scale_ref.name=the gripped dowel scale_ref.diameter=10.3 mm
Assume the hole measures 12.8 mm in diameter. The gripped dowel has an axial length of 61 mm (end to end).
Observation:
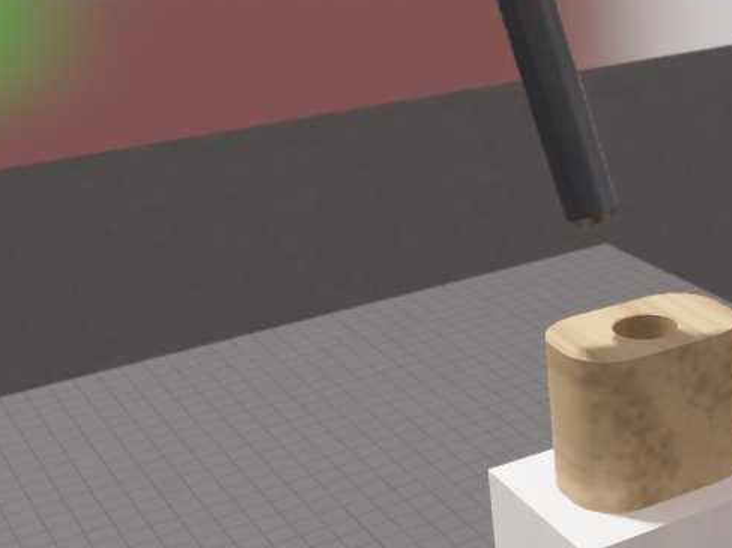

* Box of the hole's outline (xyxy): [612, 313, 678, 338]
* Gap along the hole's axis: 23 mm
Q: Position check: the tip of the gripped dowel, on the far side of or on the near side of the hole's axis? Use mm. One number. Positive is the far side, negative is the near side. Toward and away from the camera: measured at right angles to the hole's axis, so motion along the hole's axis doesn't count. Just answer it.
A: -2
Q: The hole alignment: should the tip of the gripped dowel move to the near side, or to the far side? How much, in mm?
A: 2 mm to the far side
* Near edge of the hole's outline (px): (646, 338)
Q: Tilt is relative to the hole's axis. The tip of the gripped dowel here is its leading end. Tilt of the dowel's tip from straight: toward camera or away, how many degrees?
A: Toward, 7°
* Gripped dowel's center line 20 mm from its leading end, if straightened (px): (589, 116)
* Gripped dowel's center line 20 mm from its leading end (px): (562, 117)
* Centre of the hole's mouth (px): (645, 325)
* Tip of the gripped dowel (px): (594, 220)
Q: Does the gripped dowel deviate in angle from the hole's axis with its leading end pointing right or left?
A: Right
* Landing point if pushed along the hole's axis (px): (600, 331)
